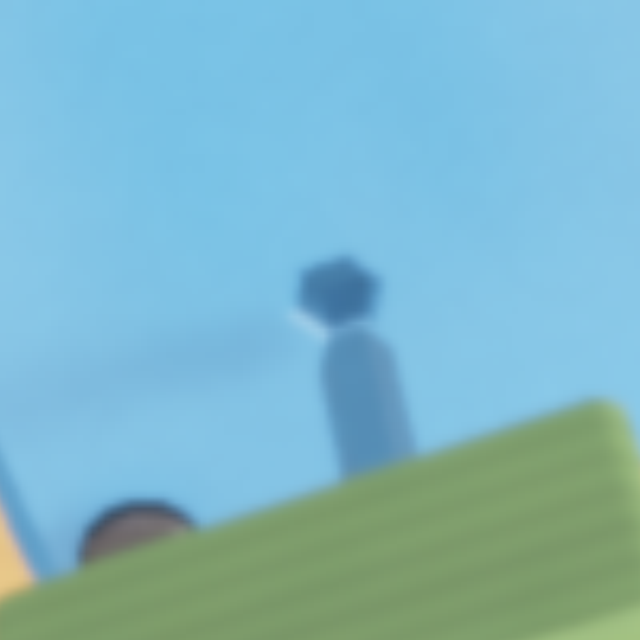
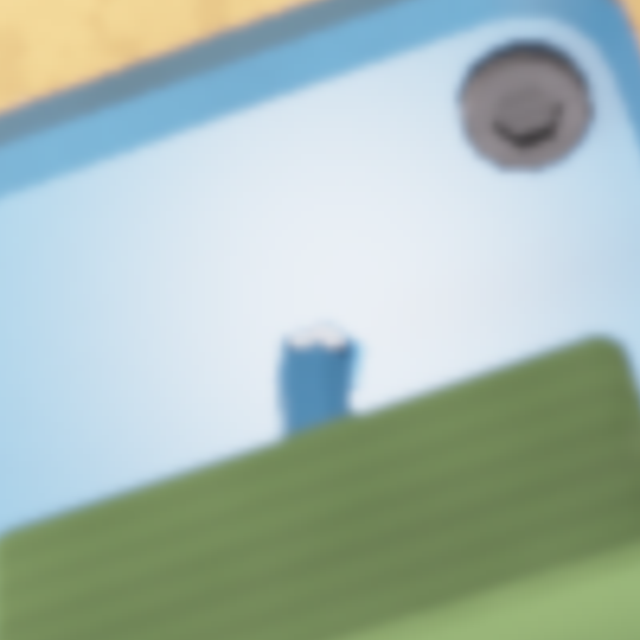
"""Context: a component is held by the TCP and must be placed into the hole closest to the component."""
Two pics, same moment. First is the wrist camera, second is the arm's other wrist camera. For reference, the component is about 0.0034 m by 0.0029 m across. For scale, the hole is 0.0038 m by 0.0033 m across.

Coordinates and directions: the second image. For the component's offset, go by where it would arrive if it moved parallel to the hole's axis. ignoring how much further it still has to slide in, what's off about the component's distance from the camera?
it's too close
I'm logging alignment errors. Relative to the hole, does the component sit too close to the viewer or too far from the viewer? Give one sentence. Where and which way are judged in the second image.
It sits too close to the viewer.
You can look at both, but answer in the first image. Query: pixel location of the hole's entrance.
(336, 297)
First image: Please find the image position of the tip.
(355, 356)
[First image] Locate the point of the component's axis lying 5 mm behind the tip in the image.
(369, 419)
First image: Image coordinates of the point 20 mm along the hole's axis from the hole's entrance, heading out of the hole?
(379, 547)
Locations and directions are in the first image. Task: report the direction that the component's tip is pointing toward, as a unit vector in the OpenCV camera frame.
[-0.07, -0.48, 0.88]
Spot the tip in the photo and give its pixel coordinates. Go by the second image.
(311, 370)
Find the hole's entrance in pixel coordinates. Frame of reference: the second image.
(320, 363)
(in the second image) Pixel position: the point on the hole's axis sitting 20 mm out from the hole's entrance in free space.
(354, 616)
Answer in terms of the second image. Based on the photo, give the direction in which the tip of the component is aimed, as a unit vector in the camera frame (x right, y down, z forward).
[0.00, -0.40, 0.92]
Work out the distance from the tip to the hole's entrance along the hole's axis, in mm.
3 mm
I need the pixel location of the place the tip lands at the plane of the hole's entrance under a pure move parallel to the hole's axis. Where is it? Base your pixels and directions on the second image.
(307, 337)
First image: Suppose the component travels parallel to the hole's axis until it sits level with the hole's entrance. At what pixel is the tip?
(349, 323)
